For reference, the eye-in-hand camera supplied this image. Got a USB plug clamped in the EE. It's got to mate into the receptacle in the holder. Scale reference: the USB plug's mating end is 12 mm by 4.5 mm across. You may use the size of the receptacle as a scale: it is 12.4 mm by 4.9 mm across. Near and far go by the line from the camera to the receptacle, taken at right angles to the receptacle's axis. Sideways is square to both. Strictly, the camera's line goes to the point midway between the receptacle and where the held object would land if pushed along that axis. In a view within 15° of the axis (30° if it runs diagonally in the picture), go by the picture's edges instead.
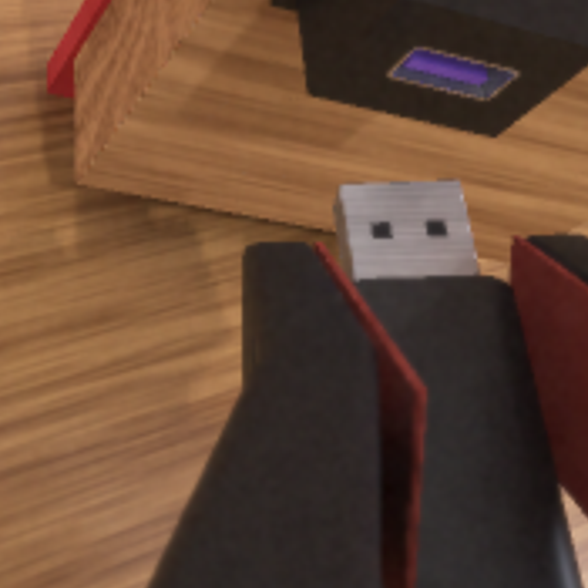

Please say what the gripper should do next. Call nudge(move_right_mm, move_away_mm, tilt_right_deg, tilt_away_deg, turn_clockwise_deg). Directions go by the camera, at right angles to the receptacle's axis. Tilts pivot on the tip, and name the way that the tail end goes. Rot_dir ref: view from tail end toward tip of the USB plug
nudge(7.6, -0.4, -1, 3, 23)
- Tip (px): (394, 192)
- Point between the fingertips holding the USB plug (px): (412, 327)
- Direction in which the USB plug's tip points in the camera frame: [-0.02, -0.87, 0.49]
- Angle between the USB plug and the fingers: 44°
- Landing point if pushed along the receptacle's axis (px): (379, 91)
